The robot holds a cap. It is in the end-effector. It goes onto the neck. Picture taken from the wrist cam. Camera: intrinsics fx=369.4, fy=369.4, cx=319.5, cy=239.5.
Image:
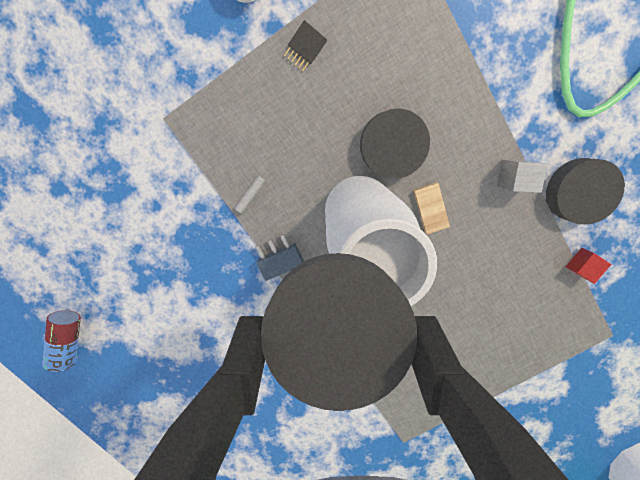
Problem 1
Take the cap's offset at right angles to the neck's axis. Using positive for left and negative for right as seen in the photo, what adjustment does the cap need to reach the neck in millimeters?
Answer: -27.0 mm
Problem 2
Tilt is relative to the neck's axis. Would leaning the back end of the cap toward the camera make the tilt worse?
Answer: Yes
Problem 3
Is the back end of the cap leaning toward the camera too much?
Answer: Yes
